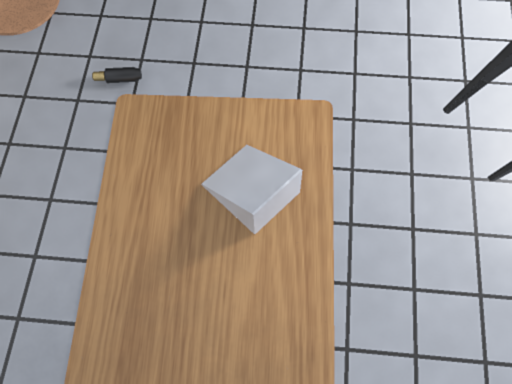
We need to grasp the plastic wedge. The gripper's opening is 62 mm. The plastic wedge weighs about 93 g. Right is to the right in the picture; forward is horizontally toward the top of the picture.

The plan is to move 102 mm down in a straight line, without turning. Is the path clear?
No
